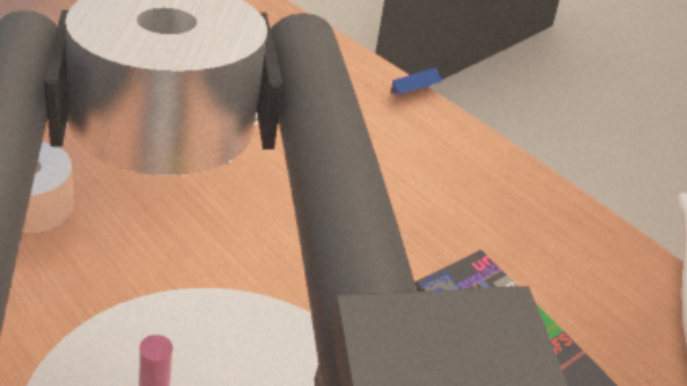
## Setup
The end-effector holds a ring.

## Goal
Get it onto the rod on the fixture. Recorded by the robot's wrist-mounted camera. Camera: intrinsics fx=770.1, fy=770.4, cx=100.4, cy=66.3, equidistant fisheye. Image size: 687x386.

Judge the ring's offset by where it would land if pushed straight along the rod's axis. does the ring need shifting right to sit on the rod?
yes

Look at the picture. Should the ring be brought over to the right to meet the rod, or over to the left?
right

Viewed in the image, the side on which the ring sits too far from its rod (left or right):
Left

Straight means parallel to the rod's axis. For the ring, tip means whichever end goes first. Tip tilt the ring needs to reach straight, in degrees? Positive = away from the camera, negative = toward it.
+2.5°

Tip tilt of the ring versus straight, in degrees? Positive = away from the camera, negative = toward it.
-2.5°
